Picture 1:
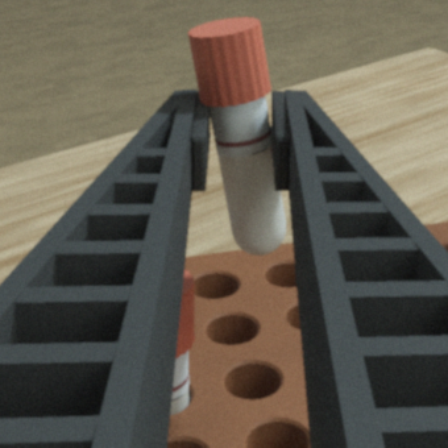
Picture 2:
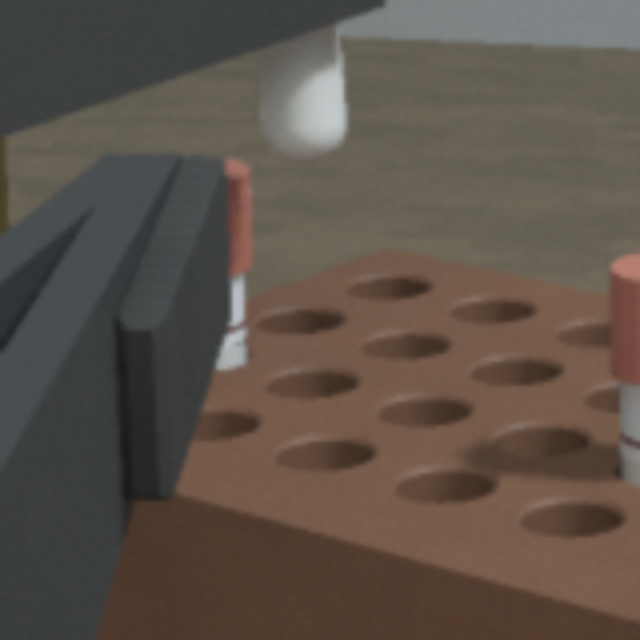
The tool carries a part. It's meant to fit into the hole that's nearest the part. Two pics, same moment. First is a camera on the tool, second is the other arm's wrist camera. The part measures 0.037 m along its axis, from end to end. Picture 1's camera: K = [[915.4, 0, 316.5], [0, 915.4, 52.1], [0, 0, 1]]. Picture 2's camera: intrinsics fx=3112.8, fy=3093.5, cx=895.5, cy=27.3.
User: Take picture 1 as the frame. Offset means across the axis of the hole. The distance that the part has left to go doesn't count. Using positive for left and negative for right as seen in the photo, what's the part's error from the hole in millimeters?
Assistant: -1.4 mm
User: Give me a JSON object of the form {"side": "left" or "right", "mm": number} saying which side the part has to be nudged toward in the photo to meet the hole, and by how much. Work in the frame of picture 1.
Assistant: {"side": "left", "mm": 1.4}
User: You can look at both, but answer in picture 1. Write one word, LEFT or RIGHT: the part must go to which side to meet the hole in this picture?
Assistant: LEFT
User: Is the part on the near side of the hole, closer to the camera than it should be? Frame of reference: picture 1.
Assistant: Yes
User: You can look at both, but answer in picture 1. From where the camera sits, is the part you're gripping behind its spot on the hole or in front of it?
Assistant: In front
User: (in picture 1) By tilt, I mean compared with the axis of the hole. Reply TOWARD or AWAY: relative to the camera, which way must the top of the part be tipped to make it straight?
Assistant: TOWARD
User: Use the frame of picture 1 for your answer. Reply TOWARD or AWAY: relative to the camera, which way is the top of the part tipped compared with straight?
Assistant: AWAY
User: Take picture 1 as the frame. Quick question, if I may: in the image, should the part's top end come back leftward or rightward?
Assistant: It should come back 9.7° rightward.
